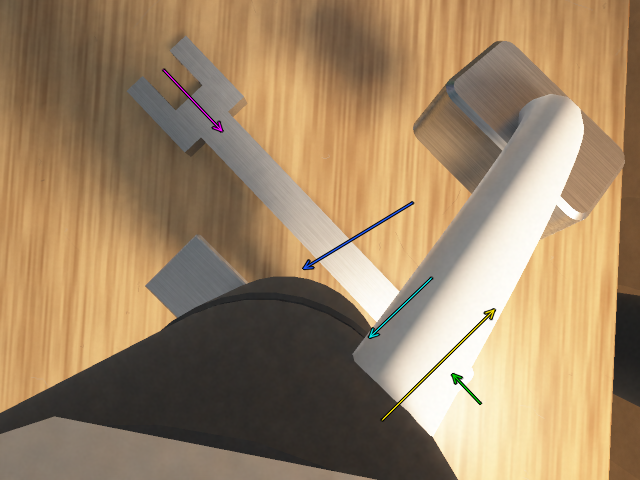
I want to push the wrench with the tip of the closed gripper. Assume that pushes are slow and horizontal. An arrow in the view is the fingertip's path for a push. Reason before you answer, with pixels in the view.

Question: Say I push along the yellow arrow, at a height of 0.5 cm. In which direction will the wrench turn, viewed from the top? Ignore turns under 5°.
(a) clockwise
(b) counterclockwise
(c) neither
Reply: Center of mass: (295, 209)
Path: (382, 419) to (493, 310)
Looking along the push, its line passes 12.4 cm right of the center of mass.
Pushing on the right turns it counterclockwise.
Answer: b
